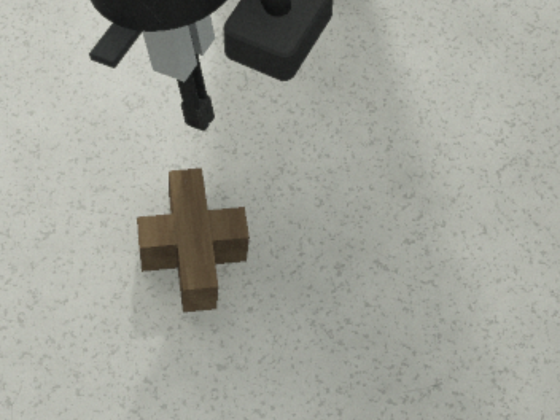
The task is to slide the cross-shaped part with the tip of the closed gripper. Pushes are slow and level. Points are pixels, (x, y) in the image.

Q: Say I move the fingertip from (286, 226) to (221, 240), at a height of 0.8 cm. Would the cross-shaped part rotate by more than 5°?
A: No
